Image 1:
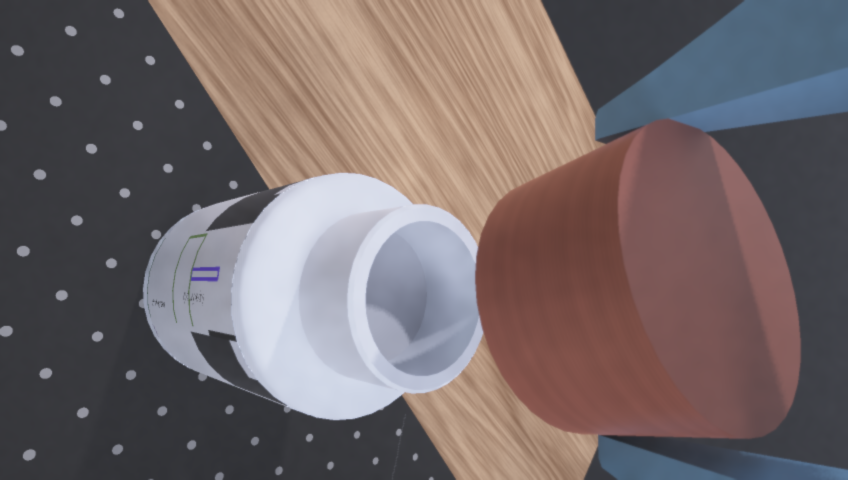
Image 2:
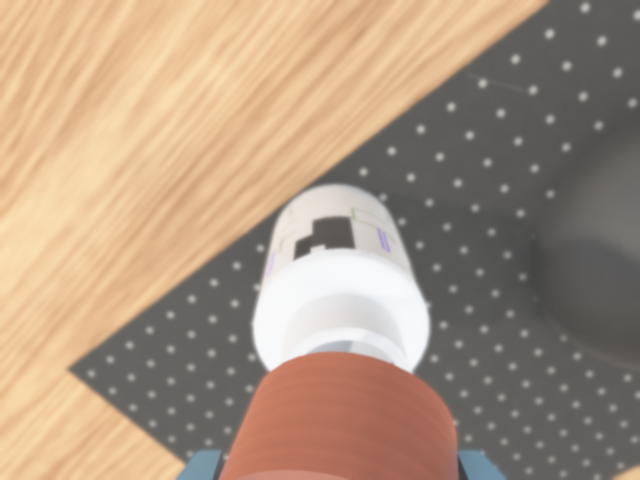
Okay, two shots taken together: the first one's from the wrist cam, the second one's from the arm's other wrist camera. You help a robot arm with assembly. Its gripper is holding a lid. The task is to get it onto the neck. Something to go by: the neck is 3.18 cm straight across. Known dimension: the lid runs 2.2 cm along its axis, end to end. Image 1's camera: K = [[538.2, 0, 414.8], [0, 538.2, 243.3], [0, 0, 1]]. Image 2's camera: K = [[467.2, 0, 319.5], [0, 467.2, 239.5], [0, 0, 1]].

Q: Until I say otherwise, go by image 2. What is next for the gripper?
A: Tilt the lid's back end 12 degrees right and 5 degrees to the near side, pivoting on its leading end. Shift the lid 9.0 mm to the far side. Then guide it straight on.
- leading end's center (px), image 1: (570, 300)
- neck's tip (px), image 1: (428, 297)
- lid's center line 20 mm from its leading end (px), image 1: (701, 271)
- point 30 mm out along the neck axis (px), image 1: (586, 305)
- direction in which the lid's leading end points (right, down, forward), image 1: [-0.56, 0.26, 0.79]
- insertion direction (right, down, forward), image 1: [-0.65, 0.04, 0.76]
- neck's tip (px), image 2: (344, 385)
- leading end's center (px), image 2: (350, 427)
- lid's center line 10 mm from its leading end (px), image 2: (341, 476)
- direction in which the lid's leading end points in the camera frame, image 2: [0.21, -0.49, 0.85]
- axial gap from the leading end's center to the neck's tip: 21.7 mm
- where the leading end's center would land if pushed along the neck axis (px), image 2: (345, 354)
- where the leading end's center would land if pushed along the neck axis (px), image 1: (465, 296)
